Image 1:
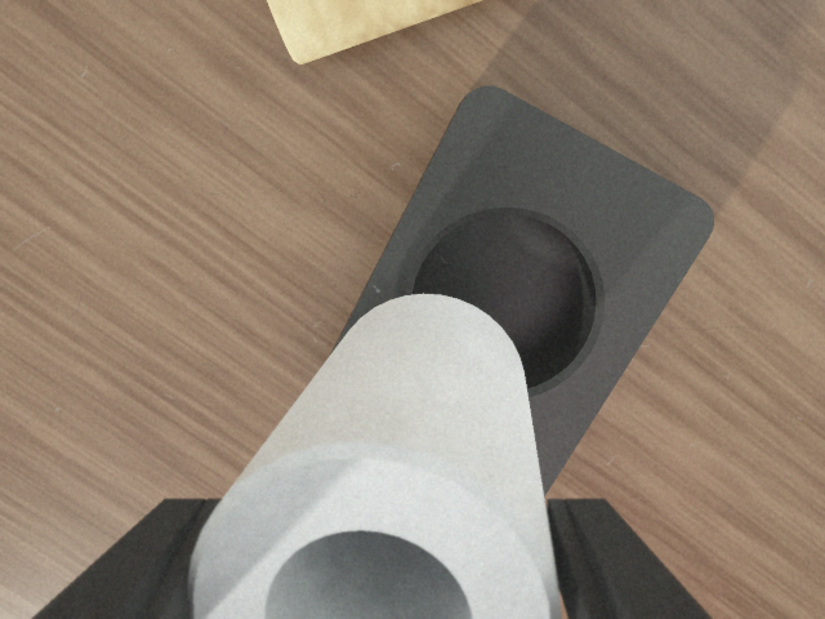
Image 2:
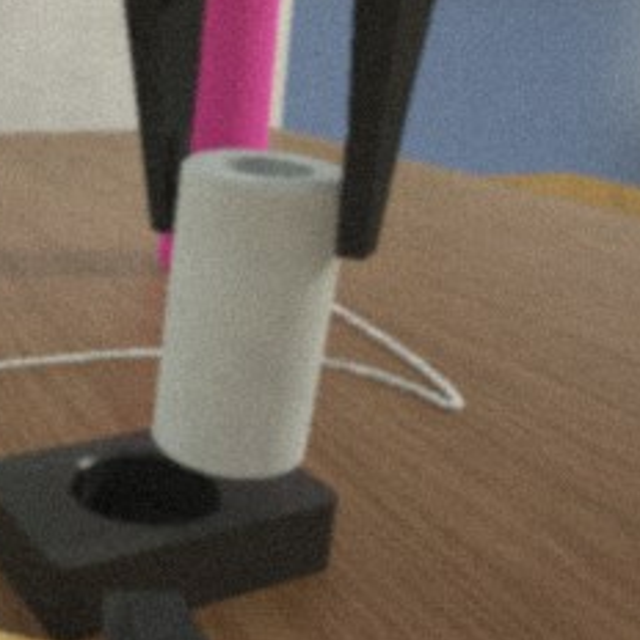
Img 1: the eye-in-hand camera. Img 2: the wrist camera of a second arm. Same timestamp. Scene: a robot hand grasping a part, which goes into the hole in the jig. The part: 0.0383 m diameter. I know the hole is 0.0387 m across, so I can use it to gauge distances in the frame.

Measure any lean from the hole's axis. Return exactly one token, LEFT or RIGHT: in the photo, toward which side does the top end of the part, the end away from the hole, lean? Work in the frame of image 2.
RIGHT
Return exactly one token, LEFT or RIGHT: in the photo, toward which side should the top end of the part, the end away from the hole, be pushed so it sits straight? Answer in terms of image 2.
LEFT
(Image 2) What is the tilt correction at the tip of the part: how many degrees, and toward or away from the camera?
3° toward the camera
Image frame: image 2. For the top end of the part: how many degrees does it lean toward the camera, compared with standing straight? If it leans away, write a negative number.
+3°
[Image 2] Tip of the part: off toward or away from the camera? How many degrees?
Away, 3°
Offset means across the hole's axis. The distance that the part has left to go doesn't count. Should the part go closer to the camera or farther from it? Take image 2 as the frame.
Closer
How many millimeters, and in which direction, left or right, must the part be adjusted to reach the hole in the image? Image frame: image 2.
20.2 mm, left
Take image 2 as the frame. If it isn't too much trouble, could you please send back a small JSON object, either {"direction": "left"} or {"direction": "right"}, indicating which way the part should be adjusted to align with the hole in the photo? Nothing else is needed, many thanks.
{"direction": "left"}
